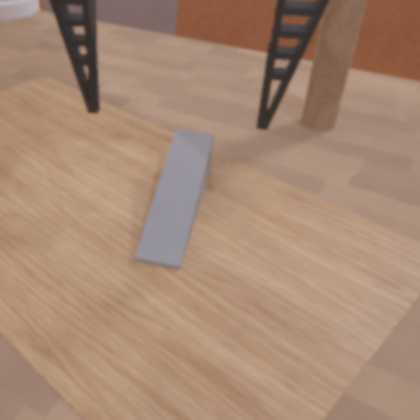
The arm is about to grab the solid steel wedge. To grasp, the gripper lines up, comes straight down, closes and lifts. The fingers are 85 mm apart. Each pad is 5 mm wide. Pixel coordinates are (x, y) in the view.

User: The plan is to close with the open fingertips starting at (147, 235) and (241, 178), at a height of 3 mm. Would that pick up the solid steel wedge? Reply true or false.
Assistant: false
